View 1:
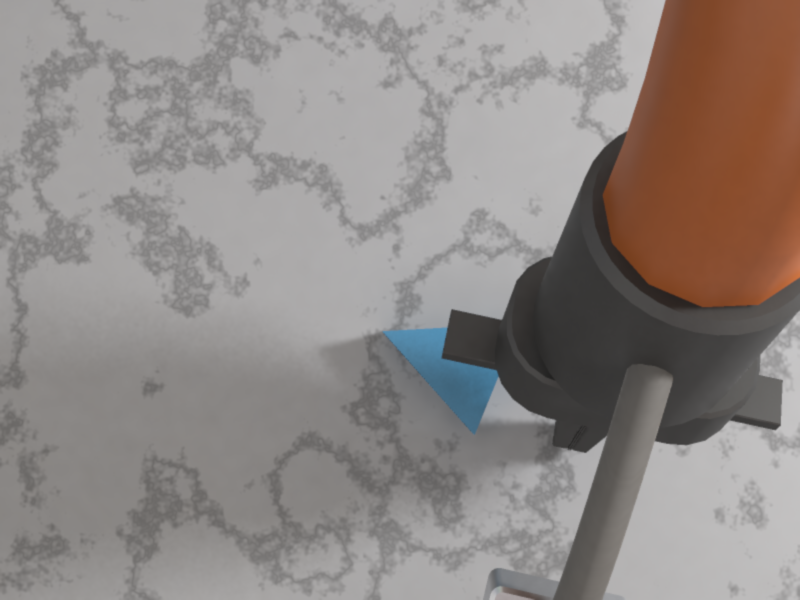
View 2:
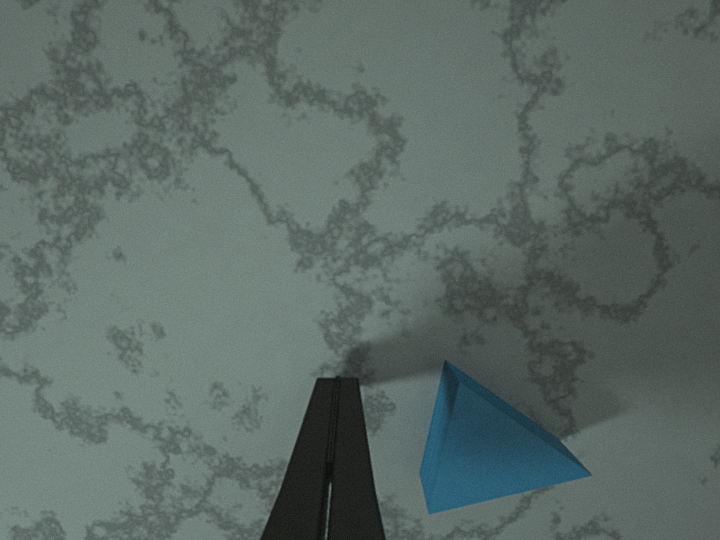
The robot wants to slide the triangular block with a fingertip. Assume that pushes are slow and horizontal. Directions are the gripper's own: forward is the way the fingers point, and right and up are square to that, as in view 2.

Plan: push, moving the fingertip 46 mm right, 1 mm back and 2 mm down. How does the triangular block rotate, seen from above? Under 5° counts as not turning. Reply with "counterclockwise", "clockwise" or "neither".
clockwise

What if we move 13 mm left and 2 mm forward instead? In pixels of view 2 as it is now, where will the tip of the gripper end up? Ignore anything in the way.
[305, 381]

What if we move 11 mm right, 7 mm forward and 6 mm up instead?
[367, 360]
